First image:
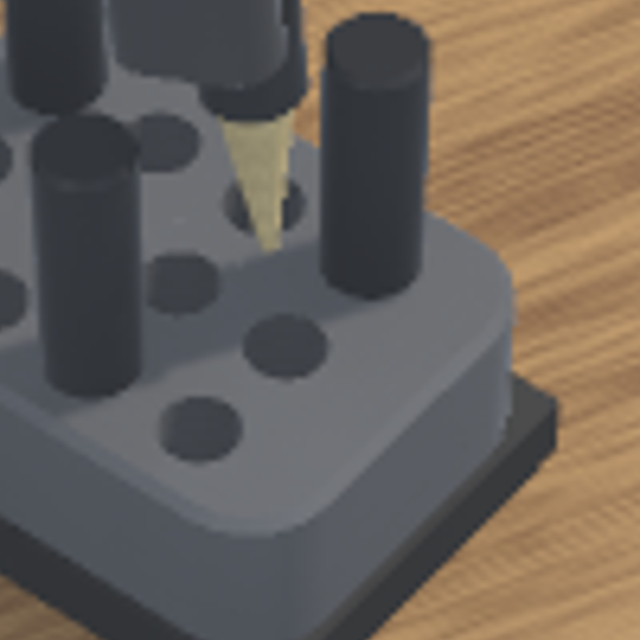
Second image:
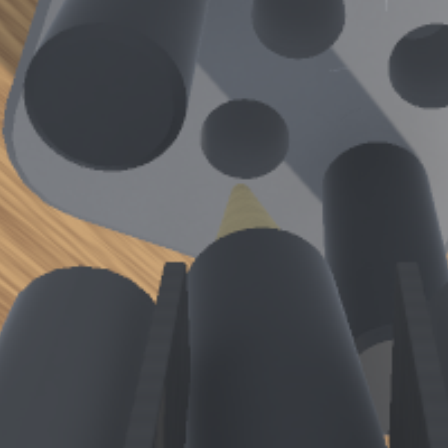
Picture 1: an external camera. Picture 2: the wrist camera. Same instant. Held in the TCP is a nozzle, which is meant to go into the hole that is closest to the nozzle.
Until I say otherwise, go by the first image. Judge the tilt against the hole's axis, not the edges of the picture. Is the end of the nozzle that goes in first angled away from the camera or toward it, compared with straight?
toward
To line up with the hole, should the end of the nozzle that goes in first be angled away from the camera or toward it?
away
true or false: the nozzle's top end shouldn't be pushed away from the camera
true
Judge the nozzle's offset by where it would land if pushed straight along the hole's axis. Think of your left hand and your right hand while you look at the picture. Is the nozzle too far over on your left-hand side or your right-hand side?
It's too far over on the left-hand side.
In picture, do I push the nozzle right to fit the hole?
Yes
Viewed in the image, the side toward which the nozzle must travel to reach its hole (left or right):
Right
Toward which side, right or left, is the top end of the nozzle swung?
left
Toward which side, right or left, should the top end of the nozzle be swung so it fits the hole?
right
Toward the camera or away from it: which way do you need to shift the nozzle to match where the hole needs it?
Toward
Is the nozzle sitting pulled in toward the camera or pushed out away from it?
Pushed out away from the camera, 0.9 mm.
